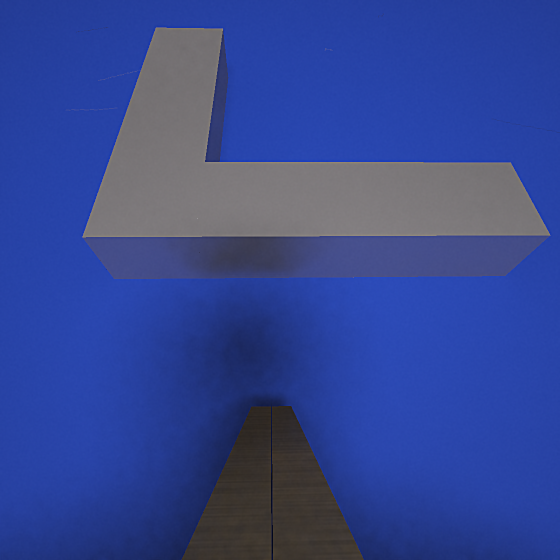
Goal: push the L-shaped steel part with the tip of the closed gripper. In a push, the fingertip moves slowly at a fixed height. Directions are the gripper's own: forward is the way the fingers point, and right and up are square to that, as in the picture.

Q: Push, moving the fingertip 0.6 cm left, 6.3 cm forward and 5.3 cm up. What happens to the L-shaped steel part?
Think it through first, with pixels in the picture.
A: The push goes from (271, 413) to (253, 173).
In the picture, it goes mostly up.
The center of mass is at (252, 169). Projected to the push's height, it's at (252, 180).
The push's line passes through the center of mass.
Pushing up, through the center of mass, slides it with almost no turn.
Answer: It slides along with almost no turn.

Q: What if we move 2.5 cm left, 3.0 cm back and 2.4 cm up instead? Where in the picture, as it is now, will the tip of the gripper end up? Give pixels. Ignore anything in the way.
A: (80, 417)

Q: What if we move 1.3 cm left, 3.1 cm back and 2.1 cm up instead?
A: (170, 446)
